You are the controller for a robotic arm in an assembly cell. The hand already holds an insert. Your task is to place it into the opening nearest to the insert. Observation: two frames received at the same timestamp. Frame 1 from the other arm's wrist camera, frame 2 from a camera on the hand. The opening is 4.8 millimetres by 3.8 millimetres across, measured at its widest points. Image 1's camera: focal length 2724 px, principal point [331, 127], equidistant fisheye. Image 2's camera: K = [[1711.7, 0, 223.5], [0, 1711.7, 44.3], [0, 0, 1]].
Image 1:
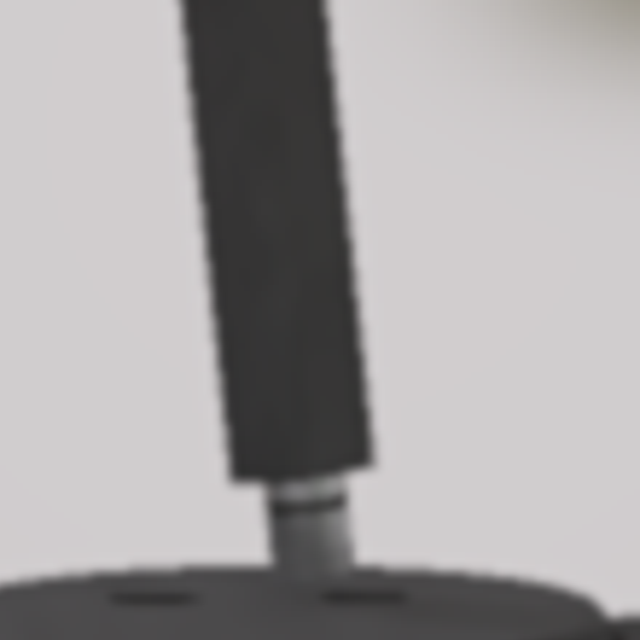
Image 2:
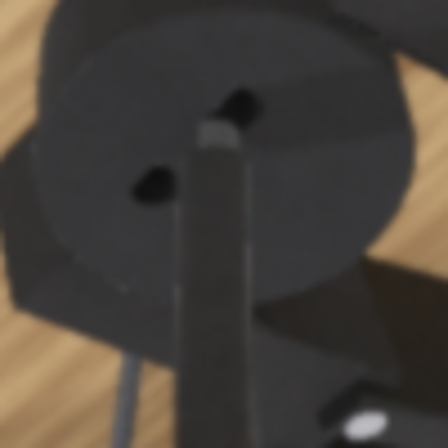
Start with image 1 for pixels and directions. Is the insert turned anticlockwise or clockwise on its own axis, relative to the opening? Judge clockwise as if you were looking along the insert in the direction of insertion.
Anticlockwise
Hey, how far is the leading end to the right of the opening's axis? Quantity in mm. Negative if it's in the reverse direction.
-2.9
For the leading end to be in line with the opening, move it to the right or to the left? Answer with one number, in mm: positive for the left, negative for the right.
-2.9
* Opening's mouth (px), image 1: [369, 595]
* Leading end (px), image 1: [314, 575]
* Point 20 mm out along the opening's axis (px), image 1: [366, 217]
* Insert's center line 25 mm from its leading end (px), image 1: [264, 104]
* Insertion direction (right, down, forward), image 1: [0.01, 1.00, -0.03]
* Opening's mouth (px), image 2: [234, 110]
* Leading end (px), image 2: [214, 137]
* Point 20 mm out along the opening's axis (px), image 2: [252, 261]
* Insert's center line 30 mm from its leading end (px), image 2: [213, 403]
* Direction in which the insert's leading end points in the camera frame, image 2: [0.00, -0.63, 0.77]
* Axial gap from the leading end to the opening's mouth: 1.1 mm
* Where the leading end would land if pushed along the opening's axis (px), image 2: [213, 130]
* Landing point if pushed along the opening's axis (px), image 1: [314, 596]
